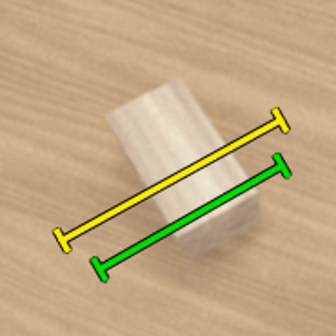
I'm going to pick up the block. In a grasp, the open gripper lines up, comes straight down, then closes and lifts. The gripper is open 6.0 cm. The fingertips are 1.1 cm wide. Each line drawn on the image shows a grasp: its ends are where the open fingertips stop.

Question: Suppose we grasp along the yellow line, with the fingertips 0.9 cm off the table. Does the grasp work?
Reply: Yes.
